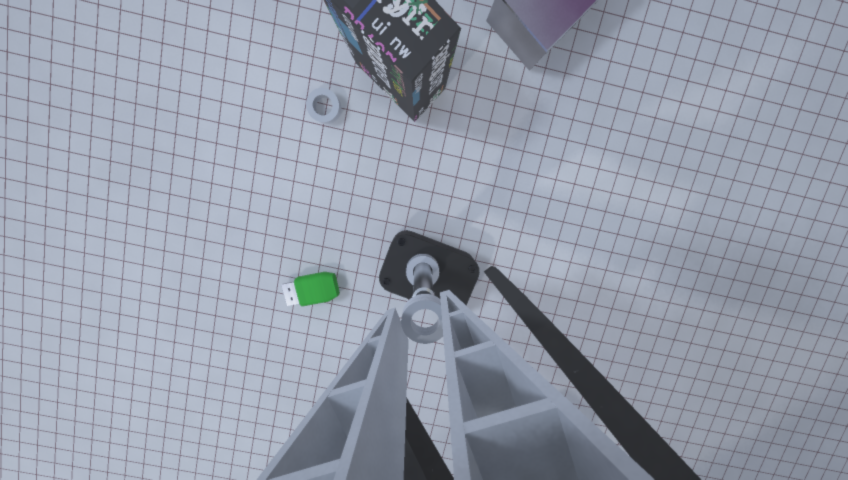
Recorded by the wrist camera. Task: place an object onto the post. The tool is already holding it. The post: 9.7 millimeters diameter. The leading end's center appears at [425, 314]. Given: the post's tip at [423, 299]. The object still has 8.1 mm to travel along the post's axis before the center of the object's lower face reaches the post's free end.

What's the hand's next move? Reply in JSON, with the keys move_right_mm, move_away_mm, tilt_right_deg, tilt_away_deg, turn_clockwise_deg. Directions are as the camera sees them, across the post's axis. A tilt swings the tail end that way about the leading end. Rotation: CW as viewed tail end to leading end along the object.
{"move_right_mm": -0.2, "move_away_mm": -3.9, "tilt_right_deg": 1, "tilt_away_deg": -5, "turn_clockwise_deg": 0}
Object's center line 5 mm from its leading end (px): [425, 320]
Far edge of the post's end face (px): [424, 307]
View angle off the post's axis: 20°
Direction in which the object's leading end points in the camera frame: [0.00, -0.24, 0.97]
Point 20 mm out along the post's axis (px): [424, 317]
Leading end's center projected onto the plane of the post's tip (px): [424, 307]
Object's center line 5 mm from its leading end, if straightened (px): [425, 319]
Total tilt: 5°
